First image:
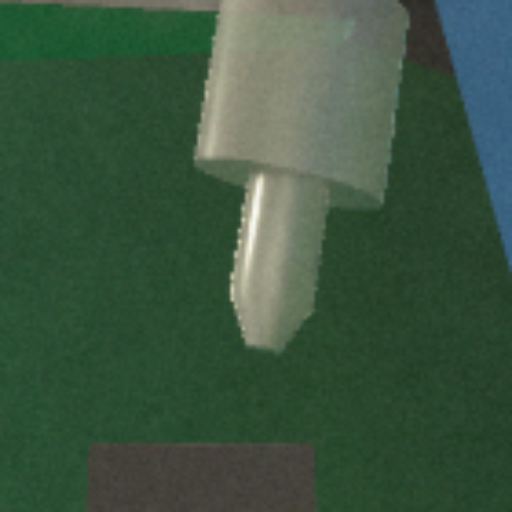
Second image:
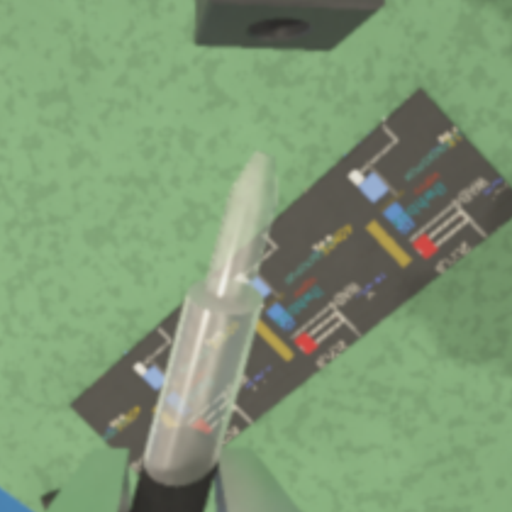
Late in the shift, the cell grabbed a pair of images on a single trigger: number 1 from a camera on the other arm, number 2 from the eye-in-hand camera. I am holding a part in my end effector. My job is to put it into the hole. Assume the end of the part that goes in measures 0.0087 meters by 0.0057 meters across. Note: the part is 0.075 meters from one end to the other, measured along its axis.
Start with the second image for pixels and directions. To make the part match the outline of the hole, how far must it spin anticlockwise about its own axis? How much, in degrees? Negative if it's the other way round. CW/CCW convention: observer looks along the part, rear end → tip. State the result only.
-17
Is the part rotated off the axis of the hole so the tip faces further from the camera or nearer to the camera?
Nearer
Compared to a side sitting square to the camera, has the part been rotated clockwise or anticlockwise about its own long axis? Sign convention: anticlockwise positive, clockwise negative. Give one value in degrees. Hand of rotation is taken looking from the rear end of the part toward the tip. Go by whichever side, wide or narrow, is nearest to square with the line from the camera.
8
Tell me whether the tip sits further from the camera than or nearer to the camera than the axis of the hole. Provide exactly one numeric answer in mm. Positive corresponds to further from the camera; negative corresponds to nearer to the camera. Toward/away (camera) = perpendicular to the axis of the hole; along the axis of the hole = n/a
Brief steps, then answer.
The second image: tip at (265, 153), hole at (278, 30)
The first image: tip at (264, 349), hole at (201, 469)
Let g be the gap along the axis, d the offset away from the second image's camera, and s the offset to the right in the second image
s ≈ -0.9 mm
In the second image it looks 13.9 mm out along the axis: 0.97 g + 0.23 d = 13.9
In the first image it looks 6.3 mm across the axis (right is positive): 0.99 d - 0.16 s = 6.3
Solving: g = 12.9 mm, d = 6.2 mm
Answer: 6.2
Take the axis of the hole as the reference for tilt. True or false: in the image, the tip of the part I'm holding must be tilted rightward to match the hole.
False
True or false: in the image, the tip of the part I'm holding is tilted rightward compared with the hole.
True
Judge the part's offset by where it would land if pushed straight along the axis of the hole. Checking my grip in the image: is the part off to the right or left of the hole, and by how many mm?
Left, 0.9 mm
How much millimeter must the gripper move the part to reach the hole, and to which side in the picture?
0.9 mm to the right
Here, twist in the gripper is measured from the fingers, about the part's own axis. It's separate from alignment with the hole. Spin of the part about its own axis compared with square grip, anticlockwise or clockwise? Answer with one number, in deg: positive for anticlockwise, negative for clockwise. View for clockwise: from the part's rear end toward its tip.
16
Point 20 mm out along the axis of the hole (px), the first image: (202, 284)
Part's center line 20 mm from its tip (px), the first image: (292, 163)
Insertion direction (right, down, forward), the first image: [-0.01, 0.92, -0.39]
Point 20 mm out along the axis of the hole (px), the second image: (270, 214)
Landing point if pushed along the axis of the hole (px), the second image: (269, 42)
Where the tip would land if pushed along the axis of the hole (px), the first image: (266, 470)
